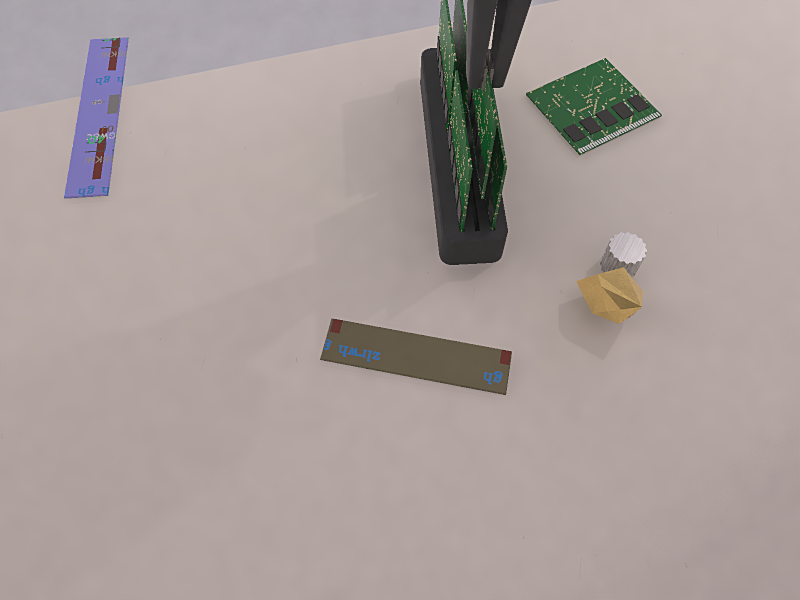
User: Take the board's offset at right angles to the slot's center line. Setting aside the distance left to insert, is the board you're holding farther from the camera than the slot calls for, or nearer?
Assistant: Farther
